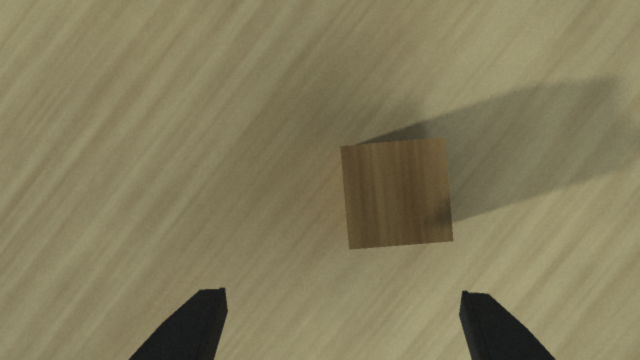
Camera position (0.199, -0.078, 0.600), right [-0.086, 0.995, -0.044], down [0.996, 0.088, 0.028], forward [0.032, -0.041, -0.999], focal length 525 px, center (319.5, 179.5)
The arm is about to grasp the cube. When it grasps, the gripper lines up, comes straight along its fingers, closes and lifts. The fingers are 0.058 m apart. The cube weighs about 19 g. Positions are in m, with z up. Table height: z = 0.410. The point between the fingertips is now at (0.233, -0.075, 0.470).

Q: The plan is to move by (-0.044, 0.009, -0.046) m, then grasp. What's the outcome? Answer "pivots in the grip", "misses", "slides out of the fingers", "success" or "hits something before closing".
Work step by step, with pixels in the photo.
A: Open fingertips: (293, 136) and (468, 136)
Their height above the table: 0.014 m
Way in: clear.
The fingers overlap it by 0.021 m from their tips.
Width at the pads: 0.032 m
Once gripped, the pads press on it head-on.
Weight: about 19 g
Center of mass: (391, 191)
The pads can hold that.
Answer: success
